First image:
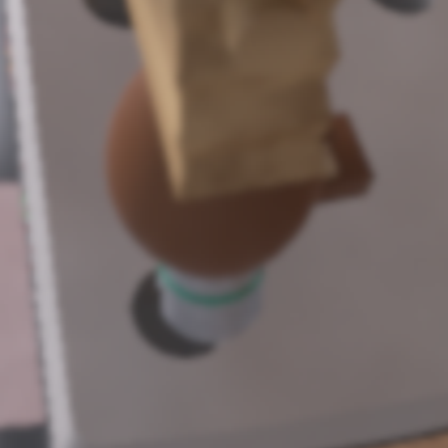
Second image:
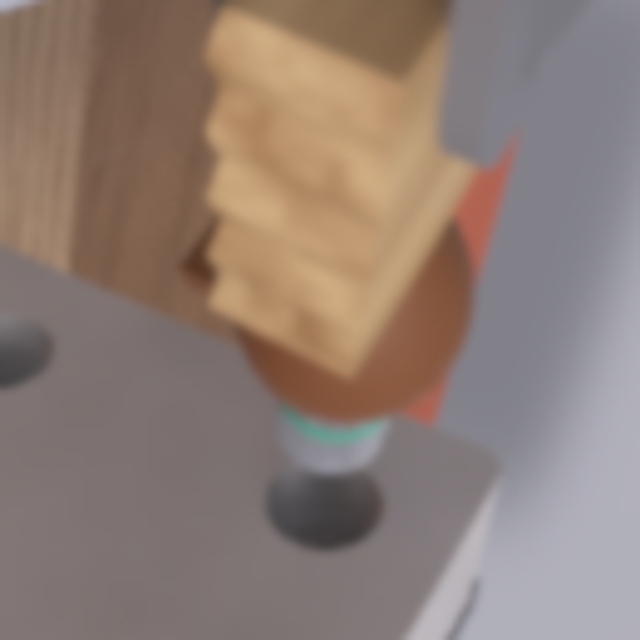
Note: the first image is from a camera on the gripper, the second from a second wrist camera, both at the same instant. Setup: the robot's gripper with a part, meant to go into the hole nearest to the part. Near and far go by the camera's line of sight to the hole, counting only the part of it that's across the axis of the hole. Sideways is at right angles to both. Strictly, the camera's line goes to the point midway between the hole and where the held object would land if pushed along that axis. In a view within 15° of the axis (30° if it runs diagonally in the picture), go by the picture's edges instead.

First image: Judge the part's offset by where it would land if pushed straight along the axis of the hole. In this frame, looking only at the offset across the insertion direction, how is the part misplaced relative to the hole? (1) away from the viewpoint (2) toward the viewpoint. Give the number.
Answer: 2

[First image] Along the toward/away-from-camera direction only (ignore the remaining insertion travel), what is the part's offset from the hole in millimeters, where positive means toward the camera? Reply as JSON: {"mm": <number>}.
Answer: {"mm": 1.9}

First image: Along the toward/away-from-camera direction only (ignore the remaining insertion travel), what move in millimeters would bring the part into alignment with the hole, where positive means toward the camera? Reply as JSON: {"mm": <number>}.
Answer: {"mm": -1.9}

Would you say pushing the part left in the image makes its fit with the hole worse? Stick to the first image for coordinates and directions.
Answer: No

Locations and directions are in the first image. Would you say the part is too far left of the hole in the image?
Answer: No

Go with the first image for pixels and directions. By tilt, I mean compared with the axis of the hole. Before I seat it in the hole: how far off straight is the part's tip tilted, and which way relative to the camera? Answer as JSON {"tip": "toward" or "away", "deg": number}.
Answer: {"tip": "toward", "deg": 5.5}

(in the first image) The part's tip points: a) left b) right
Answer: b
